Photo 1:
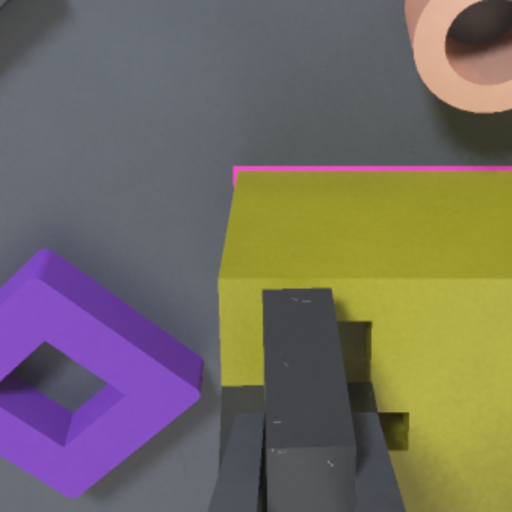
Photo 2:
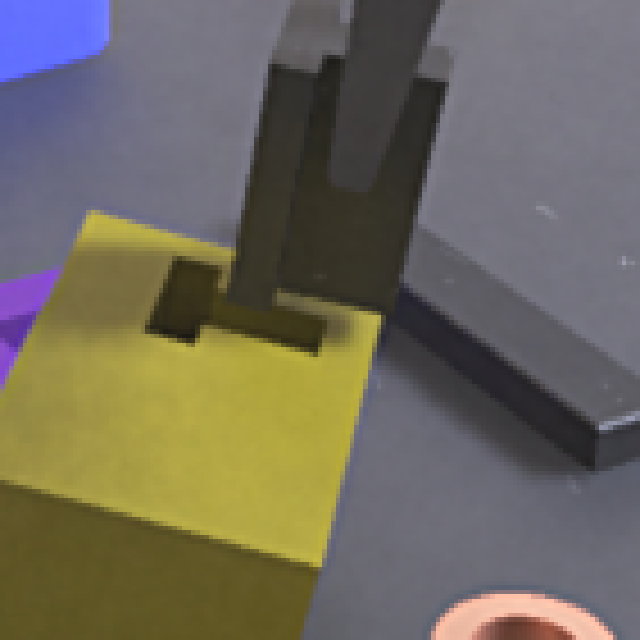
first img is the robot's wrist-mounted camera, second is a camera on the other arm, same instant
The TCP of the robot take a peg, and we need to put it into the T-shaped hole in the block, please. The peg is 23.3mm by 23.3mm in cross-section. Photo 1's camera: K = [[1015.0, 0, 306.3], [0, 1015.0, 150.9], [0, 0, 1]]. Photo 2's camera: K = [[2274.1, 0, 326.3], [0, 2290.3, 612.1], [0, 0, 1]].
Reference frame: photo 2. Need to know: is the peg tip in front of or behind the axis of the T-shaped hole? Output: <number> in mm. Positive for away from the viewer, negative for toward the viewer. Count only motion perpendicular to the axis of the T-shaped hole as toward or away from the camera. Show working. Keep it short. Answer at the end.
Photo 2: tip at [317, 280], T-shaped hole at [242, 315]
Photo 1: tip at [297, 355], T-shaped hole at [335, 387]
Let g be the gap along the axis, d the offset away from photo 2's camera, and s the offset to the right in photo 2
s ≈ 9.3 mm
In photo 2 it looks 7.4 mm out along the axis: 0.87 g + 0.48 d - 0.01 s = 7.4
In photo 1 it looks -5.6 mm across the axis (right is positive): -1.0 d + 0.02 s = -5.6
Solving: g = 5.4 mm, d = 5.8 mm
=> 5.8
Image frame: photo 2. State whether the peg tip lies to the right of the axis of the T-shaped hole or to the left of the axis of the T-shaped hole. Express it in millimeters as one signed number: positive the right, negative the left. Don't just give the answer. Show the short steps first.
Tip at [317, 280], T-shaped hole at [242, 315]
Gap along the axis ≈ 5.3 mm
Pushed straight in, it lands at [309, 312]
Its miss has a component of 64.8 px to the right
Scale that way ≈ 6.95 px/mm
Offset = 64.8 / 6.95 = 9.3 mm
=> 9.3
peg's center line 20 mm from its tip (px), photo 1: [303, 438]
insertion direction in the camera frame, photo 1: [0.00, -0.34, 0.94]
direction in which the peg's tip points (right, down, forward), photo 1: [-0.05, -0.37, 0.93]
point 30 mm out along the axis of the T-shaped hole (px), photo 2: [287, 123]
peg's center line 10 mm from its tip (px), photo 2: [330, 220]
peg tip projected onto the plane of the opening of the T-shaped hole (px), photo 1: [297, 337]
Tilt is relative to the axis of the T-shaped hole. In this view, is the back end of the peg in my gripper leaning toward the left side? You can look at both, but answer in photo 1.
No
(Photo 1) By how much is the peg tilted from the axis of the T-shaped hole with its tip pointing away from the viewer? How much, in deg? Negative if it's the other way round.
-2
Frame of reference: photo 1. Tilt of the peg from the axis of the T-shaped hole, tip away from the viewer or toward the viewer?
toward
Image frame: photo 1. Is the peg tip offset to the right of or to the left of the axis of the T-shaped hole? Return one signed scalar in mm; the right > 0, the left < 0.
-5.9
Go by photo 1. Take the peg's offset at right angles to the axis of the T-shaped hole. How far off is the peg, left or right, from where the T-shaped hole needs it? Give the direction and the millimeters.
5.9 mm left
